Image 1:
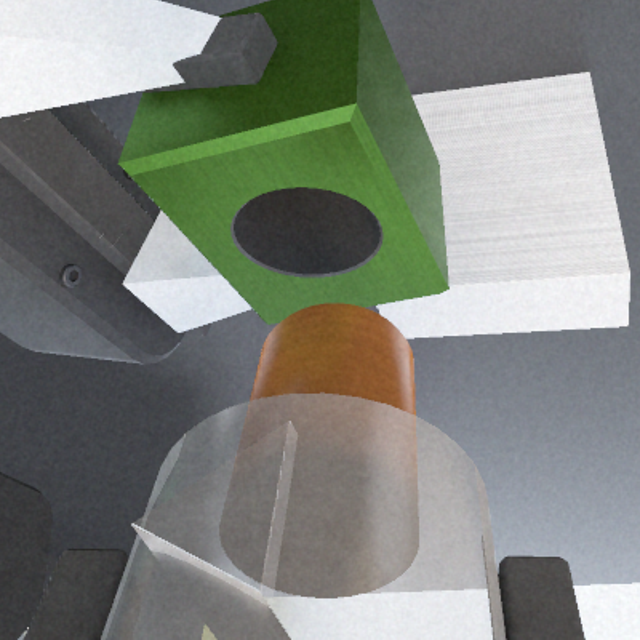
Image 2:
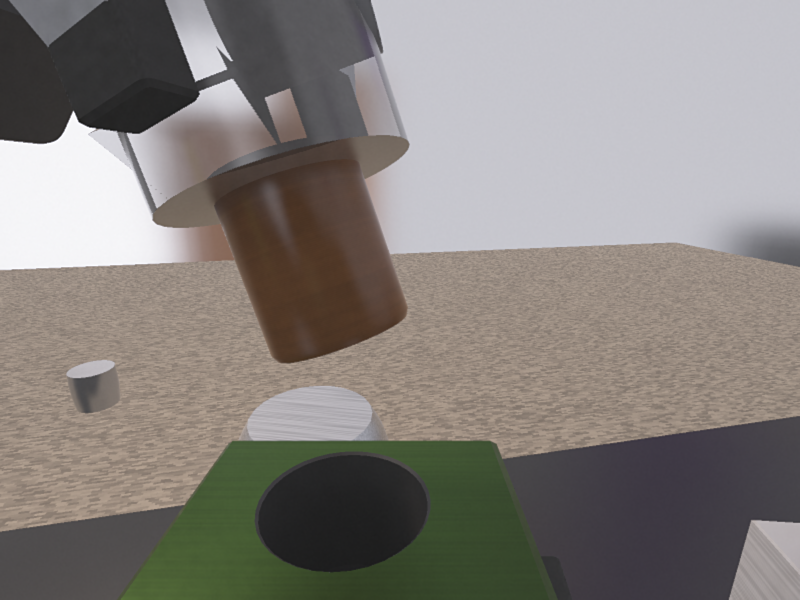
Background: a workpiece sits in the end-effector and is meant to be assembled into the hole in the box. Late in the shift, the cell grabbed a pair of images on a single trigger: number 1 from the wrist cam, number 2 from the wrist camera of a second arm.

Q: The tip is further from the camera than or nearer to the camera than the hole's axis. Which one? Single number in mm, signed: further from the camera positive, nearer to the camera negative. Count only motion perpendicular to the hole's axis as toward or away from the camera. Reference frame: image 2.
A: +6.4

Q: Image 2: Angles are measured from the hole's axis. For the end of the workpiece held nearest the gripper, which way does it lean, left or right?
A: left

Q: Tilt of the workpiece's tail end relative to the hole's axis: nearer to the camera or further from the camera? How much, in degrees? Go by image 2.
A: 8 degrees further
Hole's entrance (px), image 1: [307, 236]
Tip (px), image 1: [338, 359]
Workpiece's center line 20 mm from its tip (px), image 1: [324, 495]
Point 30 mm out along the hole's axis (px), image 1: [290, 426]
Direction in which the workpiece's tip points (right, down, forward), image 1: [0.01, -0.46, 0.89]
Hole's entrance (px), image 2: [344, 500]
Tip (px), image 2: [343, 335]
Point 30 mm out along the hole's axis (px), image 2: [338, 290]
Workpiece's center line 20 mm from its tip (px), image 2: [294, 201]
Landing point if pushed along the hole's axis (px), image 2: [347, 472]
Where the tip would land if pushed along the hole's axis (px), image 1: [344, 226]

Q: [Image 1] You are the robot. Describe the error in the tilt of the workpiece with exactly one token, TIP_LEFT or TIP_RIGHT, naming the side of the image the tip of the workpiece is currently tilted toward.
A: TIP_RIGHT

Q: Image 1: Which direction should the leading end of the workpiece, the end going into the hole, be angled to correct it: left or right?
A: left

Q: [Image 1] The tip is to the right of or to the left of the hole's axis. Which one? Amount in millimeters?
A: 5.6 mm right

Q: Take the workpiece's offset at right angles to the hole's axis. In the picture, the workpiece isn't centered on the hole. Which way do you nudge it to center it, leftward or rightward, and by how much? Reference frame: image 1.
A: Leftward, 5.6 mm
